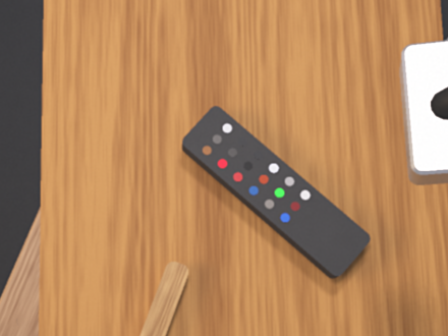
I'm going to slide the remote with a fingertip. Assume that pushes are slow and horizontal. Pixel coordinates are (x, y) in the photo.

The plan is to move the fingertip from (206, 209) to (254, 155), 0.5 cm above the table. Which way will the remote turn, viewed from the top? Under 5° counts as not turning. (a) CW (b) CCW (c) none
a
